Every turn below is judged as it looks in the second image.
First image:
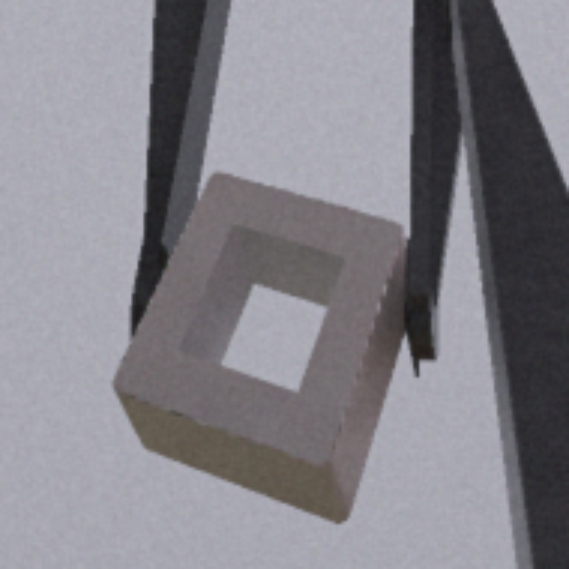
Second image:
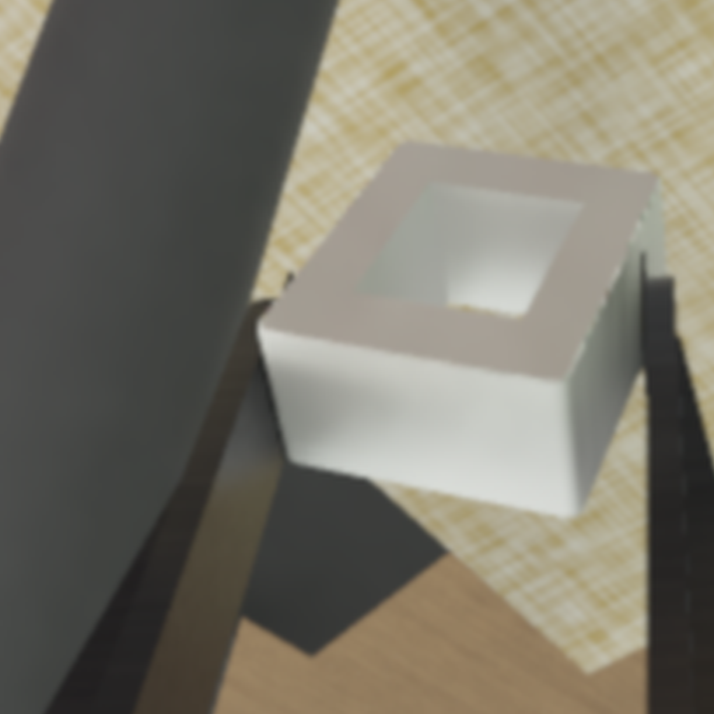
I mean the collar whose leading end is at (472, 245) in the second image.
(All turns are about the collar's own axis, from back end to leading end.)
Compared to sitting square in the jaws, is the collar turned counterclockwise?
no
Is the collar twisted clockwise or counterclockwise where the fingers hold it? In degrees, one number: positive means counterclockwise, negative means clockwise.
-17
